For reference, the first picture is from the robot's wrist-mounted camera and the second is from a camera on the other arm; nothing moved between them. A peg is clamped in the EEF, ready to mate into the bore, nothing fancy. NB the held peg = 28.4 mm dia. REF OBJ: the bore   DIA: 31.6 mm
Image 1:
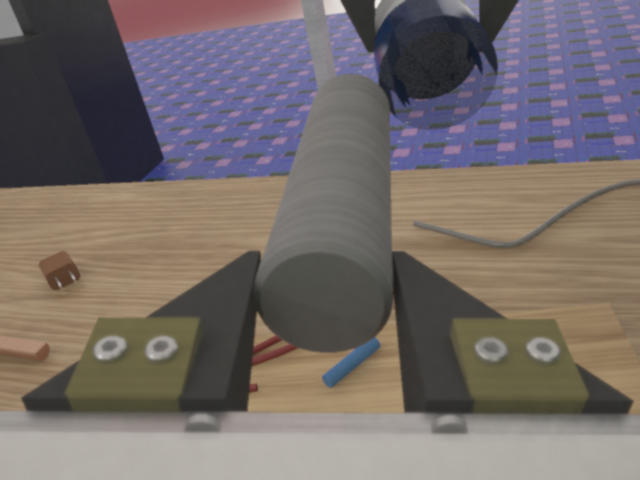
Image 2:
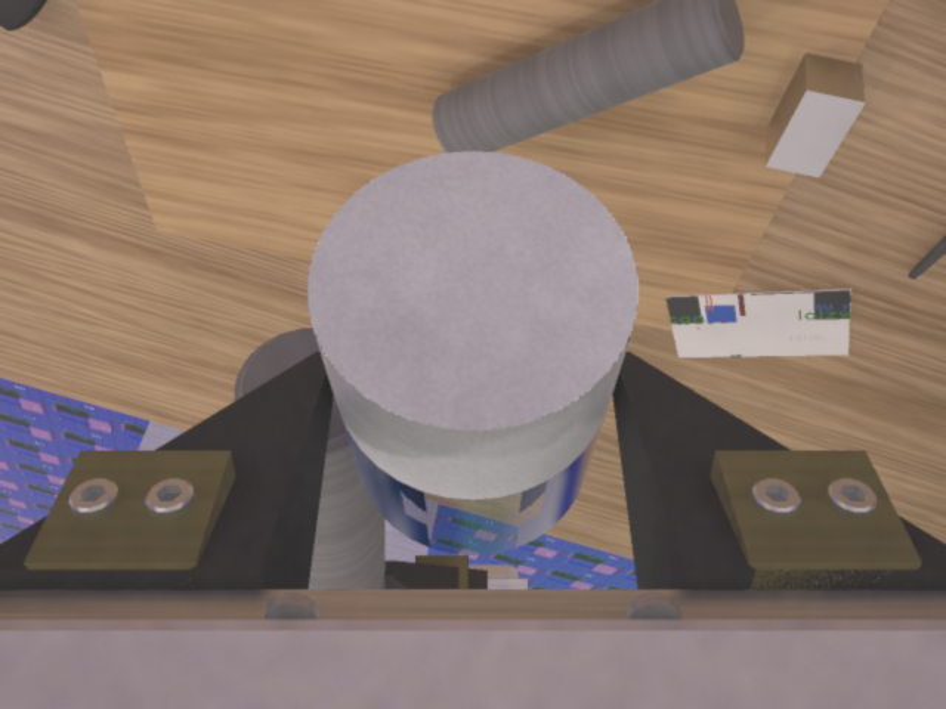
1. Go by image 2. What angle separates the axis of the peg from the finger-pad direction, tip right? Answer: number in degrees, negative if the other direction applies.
+5
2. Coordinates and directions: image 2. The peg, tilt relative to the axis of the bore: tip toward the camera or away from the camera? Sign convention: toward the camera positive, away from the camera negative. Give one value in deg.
-4
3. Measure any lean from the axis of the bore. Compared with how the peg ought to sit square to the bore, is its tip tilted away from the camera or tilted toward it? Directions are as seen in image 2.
Away from the camera
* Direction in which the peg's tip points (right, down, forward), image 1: [0.09, -0.52, 0.85]
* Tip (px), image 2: [309, 384]
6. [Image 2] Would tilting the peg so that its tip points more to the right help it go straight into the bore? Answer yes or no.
no
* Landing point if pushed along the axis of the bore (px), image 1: [350, 108]
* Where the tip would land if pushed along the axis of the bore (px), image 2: [308, 378]
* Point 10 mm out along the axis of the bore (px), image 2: [472, 460]
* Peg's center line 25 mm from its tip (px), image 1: [346, 136]
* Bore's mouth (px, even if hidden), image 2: [472, 440]
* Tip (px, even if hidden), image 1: [350, 111]
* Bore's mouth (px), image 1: [437, 76]
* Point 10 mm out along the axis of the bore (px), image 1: [442, 87]
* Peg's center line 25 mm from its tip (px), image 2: [318, 445]
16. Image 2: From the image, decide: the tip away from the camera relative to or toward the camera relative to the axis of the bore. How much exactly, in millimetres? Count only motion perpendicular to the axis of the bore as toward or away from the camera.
18.7 mm away
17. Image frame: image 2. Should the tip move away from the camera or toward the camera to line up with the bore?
Toward
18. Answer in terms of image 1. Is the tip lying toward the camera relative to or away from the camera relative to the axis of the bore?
Away
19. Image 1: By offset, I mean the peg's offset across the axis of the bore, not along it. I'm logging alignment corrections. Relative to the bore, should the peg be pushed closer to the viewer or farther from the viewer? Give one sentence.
It should be pushed closer to the viewer.
